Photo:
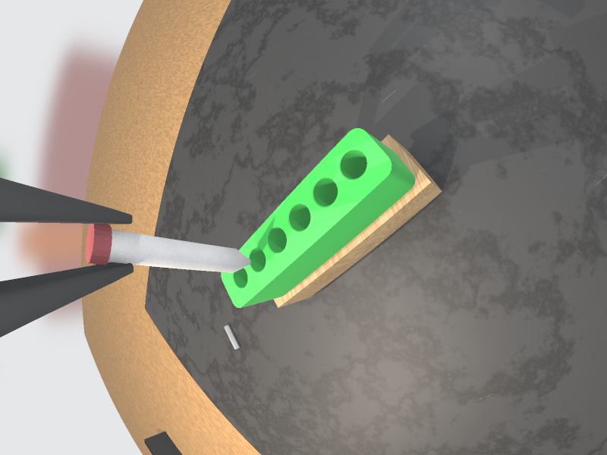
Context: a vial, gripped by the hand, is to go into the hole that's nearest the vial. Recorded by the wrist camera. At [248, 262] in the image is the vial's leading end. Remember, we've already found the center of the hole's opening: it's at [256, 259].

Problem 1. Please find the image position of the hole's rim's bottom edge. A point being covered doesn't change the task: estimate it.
[258, 271]
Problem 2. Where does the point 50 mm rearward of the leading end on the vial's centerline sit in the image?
[184, 255]
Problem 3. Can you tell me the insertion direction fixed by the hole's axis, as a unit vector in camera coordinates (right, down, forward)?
[0.59, 0.00, 0.81]
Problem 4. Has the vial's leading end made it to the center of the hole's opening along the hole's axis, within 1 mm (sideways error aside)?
No
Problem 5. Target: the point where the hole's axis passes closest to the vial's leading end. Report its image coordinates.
[249, 260]
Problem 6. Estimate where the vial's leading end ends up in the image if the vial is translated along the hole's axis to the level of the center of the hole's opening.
[256, 261]
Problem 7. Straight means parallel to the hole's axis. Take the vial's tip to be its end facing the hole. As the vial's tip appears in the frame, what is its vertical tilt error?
Tip tilted down
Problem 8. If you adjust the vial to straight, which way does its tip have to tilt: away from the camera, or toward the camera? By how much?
Toward the camera, 2 degrees
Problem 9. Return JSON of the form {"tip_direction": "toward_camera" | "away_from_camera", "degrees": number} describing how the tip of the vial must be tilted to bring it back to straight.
{"tip_direction": "toward_camera", "degrees": 2}
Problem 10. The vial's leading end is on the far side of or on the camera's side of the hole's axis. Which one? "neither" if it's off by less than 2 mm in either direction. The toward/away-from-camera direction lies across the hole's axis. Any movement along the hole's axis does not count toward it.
neither
